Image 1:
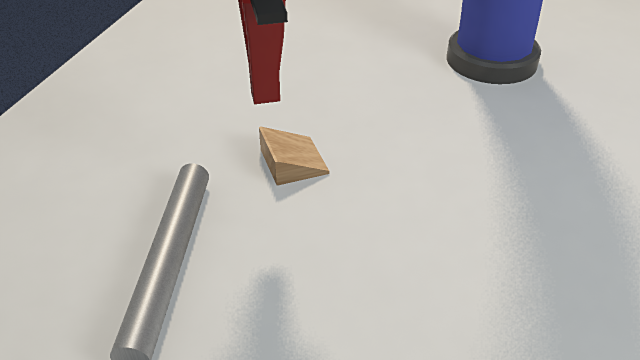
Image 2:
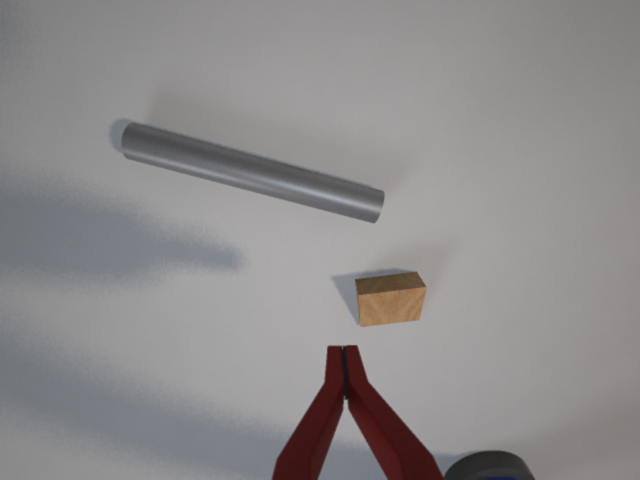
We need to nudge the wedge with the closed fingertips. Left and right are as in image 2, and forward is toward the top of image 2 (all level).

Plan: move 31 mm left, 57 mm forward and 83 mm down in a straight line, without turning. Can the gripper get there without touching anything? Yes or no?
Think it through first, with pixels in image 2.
Path of the gripper's tip: (342, 359) to (289, 204)
Height above the table: 92 mm to 10 mm
After 95 mm, a finger hits the steel rod at (303, 203).
Answer: No
